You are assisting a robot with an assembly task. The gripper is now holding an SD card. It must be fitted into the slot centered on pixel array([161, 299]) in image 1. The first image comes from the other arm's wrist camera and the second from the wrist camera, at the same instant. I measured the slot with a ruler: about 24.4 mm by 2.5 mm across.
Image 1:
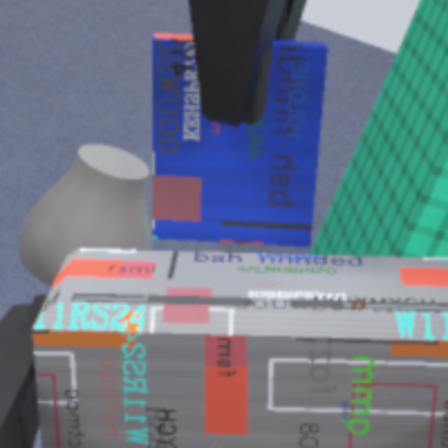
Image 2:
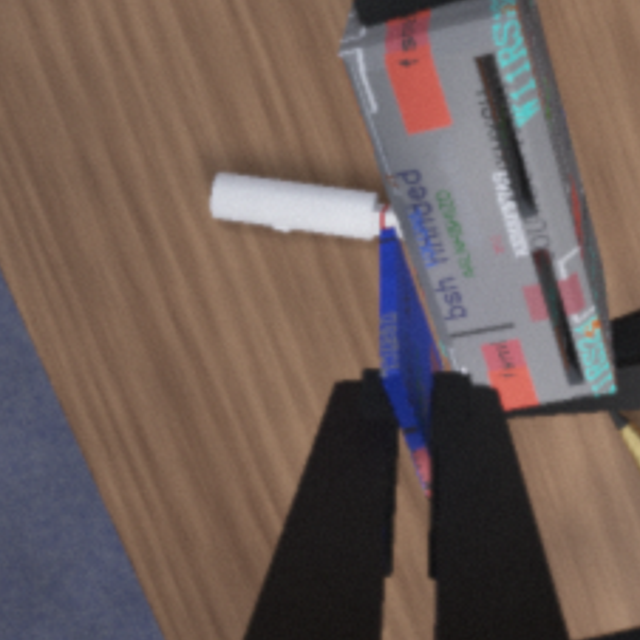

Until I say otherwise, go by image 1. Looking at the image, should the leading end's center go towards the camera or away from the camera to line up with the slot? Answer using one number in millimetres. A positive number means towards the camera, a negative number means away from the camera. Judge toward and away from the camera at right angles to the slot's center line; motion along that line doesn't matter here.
17.9
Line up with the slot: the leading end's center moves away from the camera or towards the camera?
Towards
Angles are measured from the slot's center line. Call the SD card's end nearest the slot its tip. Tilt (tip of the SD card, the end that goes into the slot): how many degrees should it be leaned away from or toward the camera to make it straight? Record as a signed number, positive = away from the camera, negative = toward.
-6°
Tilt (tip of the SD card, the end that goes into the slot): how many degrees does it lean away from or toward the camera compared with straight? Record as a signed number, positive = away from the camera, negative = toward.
6°
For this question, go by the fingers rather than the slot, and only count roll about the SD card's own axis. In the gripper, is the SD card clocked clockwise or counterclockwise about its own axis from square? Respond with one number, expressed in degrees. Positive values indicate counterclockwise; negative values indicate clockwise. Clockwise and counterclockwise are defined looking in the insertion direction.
17
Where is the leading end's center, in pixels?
(231, 240)
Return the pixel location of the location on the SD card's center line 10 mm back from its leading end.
(234, 182)
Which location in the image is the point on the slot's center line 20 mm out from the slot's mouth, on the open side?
(158, 160)
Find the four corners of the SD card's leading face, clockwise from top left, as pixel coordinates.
(154, 232), (310, 241), (310, 248), (152, 239)
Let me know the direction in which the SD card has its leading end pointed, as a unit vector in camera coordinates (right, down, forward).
[-0.04, 0.88, 0.48]
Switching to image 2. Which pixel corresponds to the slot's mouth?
(558, 319)
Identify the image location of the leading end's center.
(411, 297)
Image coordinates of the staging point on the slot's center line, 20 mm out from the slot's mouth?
(563, 420)
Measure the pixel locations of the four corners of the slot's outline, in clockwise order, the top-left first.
(529, 251), (548, 247), (585, 383), (568, 386)
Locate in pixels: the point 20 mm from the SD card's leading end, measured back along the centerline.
(416, 388)
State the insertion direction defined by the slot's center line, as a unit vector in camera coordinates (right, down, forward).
[0.09, -0.55, 0.83]
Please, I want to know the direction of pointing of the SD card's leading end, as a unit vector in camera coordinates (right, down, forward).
[0.00, -0.50, 0.87]
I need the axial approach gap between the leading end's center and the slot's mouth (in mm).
0.6
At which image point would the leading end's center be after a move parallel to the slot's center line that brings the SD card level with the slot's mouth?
(412, 295)
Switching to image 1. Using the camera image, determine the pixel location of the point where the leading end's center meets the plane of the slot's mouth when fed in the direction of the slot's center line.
(231, 243)
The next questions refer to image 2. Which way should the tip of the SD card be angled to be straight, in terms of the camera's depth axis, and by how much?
Toward the camera, 4°
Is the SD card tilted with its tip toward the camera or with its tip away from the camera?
It's tilted 4° with its tip away from the camera.
